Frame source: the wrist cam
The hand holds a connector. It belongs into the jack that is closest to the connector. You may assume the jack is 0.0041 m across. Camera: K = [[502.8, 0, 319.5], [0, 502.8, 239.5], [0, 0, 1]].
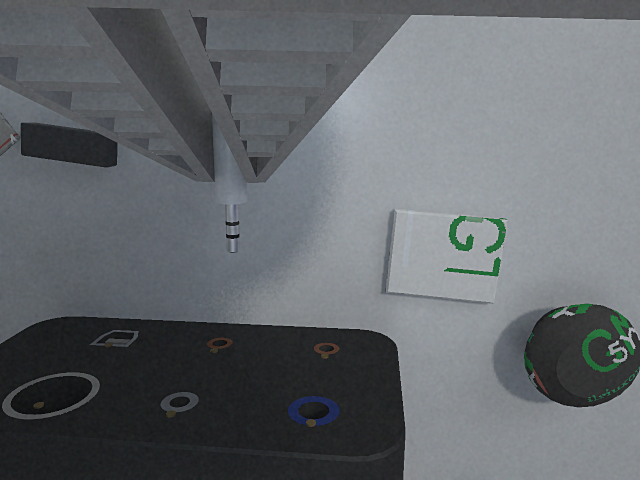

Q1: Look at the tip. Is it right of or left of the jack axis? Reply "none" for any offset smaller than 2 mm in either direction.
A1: Right

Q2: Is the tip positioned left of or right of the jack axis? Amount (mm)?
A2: Right, 5 mm

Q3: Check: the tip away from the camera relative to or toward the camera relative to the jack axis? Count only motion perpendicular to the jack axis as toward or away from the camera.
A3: Away

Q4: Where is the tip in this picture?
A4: [233, 251]

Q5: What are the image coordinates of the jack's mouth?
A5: [219, 343]

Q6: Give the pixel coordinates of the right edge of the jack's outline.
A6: [227, 342]

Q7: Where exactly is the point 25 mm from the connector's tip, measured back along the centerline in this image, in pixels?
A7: [230, 158]

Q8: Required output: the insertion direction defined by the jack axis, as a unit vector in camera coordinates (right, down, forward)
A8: [0.00, 0.97, 0.24]

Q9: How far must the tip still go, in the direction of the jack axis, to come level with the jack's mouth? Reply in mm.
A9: 25 mm

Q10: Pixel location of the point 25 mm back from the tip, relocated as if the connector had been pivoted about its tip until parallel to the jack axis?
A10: [229, 157]

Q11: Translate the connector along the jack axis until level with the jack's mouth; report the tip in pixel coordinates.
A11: [236, 339]
